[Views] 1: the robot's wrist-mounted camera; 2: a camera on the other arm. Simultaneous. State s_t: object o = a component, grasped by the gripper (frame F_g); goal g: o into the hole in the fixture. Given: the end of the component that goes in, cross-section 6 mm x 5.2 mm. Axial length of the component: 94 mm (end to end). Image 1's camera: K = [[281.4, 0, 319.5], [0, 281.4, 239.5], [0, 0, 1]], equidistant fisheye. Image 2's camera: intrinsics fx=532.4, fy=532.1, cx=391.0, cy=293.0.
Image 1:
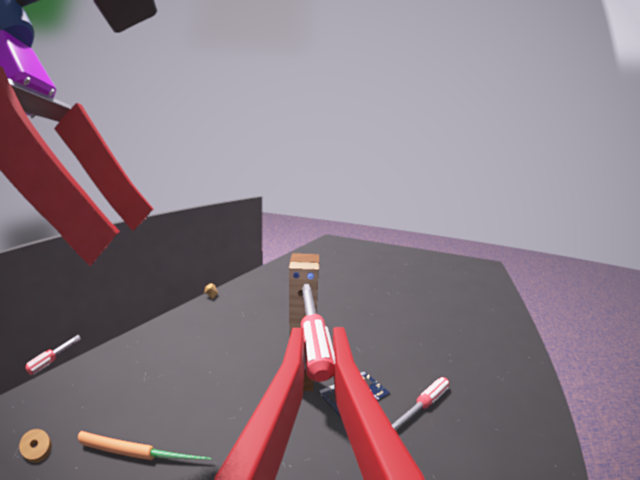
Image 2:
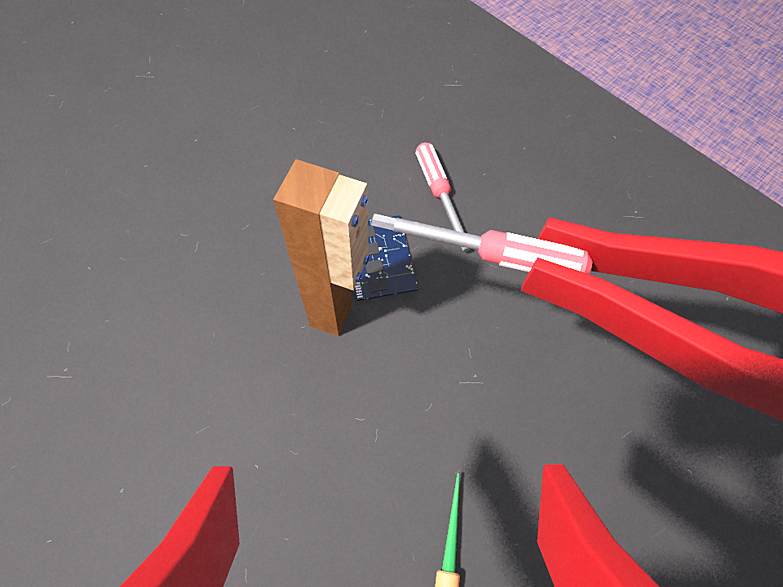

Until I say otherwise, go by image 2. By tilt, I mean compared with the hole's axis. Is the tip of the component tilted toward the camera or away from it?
toward
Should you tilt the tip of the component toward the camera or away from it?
away
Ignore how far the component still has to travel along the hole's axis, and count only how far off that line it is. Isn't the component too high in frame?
Yes
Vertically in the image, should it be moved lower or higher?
Lower
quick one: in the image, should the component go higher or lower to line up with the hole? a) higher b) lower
b
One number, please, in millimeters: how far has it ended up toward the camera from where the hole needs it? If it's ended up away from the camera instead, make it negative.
+4.4 mm
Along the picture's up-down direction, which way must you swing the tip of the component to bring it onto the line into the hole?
Upward
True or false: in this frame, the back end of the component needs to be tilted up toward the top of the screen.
False
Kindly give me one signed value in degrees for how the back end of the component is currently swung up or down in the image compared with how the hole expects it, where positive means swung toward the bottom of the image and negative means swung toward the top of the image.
-5°
